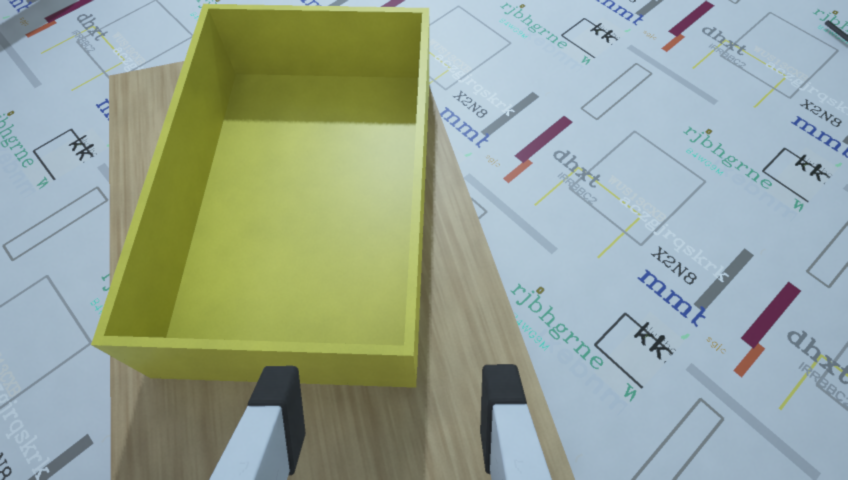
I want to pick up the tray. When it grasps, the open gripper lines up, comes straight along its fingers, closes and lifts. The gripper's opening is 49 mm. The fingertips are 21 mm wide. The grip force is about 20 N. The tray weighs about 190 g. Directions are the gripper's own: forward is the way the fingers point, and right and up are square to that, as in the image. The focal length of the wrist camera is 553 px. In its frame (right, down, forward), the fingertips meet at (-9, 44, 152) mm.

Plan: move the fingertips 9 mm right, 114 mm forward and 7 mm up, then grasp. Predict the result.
It's held firmly, and lifts cleanly.

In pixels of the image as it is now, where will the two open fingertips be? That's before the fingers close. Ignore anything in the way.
(371, 229) and (477, 228)

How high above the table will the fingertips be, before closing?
46 mm

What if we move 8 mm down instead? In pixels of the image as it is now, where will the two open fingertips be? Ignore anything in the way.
(305, 425) and (480, 424)

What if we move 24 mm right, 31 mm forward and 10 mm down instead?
(395, 365) and (541, 364)

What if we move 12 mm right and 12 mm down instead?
(349, 435) and (522, 433)

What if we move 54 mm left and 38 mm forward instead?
(167, 330) and (312, 329)
